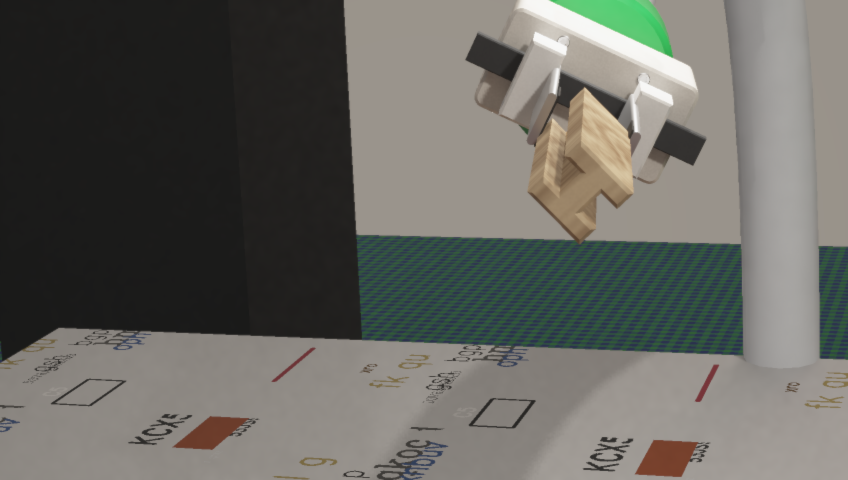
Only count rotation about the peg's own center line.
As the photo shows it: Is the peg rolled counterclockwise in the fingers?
no

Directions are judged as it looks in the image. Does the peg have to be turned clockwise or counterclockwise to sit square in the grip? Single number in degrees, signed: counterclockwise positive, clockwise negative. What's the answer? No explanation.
21

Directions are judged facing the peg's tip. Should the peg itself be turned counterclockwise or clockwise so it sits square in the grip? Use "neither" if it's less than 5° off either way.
counterclockwise
